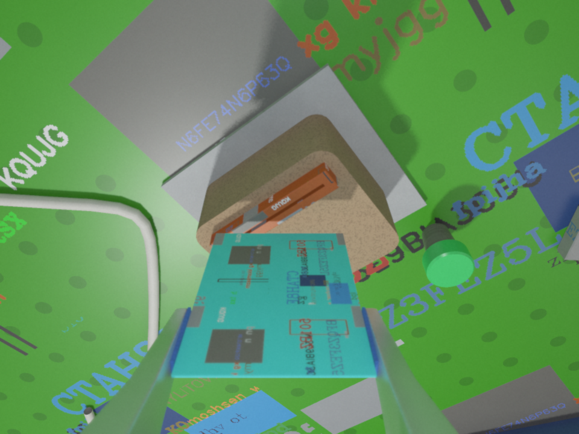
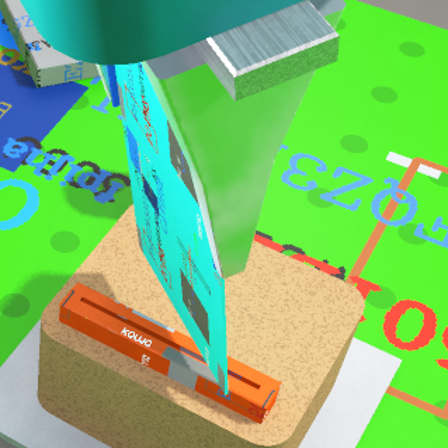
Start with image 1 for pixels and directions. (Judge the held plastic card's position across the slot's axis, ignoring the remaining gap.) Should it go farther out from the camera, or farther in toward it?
Farther in toward the camera, 5.0 mm.
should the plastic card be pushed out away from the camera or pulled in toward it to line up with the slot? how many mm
pulled in toward the camera, 5.0 mm
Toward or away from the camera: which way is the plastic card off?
Away from the camera
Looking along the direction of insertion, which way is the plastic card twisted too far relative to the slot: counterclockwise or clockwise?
clockwise
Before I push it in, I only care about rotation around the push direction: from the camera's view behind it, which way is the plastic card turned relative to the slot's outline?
Clockwise
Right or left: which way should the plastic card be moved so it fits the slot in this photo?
left
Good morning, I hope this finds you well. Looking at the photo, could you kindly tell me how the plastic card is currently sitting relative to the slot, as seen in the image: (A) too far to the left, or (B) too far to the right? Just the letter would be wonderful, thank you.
B
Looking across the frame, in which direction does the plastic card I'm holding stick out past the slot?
To the right.
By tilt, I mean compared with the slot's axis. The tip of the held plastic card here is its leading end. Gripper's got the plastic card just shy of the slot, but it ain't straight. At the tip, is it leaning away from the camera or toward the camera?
Away
